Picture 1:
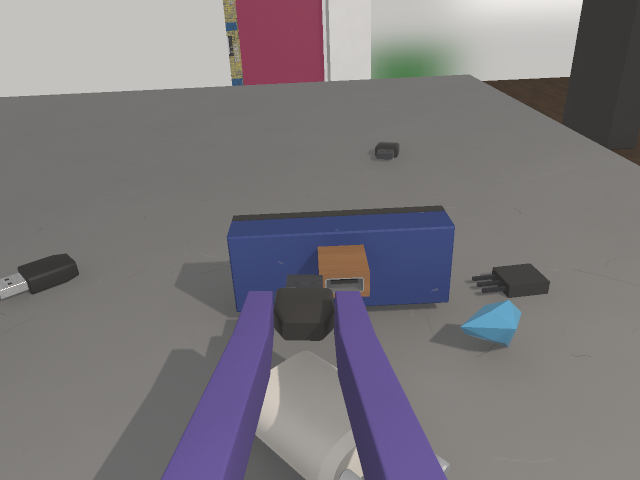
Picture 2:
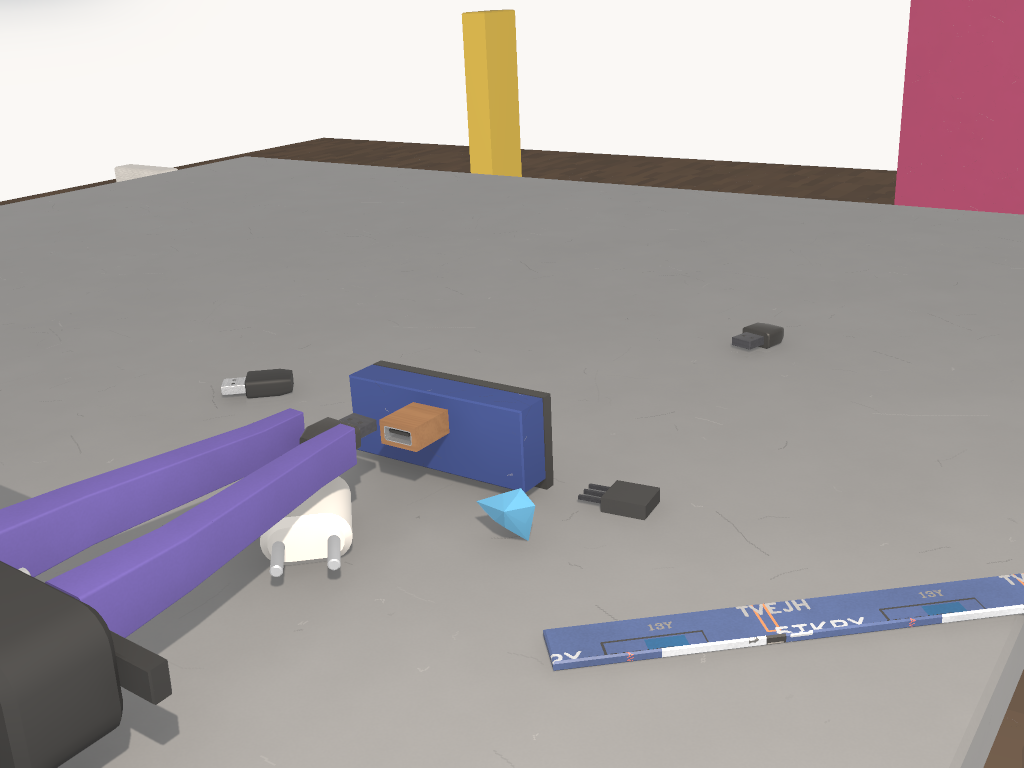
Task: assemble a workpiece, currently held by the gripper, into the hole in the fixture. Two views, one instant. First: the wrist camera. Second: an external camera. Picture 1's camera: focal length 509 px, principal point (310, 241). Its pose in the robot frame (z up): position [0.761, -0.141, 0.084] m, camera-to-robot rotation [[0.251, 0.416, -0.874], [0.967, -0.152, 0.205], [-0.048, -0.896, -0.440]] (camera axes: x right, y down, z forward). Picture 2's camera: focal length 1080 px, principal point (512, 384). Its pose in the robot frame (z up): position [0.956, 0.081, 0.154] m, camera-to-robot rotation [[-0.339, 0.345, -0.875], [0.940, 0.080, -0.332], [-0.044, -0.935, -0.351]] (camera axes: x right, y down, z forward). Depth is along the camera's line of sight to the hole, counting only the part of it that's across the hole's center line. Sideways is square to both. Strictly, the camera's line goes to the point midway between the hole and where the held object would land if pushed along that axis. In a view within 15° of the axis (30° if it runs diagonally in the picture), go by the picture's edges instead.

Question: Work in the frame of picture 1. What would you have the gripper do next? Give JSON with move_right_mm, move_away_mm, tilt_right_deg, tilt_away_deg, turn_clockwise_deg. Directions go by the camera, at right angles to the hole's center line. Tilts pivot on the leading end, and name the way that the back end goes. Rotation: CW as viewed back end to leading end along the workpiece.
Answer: {"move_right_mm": 13.4, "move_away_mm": 4.7, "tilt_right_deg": 1, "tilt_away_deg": 0, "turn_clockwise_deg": -3}
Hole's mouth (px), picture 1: (344, 285)
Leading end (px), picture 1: (304, 280)
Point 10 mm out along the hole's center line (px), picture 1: (346, 301)
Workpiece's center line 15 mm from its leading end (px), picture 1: (304, 304)
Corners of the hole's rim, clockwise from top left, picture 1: (326, 279), (362, 278), (362, 290), (326, 292)
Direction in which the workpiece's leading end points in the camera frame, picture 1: [0.01, -0.44, 0.90]
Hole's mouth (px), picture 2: (397, 435)
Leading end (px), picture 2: (365, 421)
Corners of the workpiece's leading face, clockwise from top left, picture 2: (353, 412), (376, 419), (377, 430), (354, 422)
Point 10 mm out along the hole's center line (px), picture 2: (380, 445)
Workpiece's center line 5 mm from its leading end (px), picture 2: (356, 425)
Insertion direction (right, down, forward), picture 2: [0.56, -0.32, 0.77]
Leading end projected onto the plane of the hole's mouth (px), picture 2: (369, 418)
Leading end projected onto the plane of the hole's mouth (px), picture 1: (304, 276)
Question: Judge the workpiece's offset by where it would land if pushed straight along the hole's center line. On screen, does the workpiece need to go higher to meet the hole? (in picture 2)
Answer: No
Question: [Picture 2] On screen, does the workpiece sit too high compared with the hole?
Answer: Yes
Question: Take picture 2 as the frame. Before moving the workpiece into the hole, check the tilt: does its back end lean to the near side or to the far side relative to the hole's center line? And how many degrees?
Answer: 1° to the far side
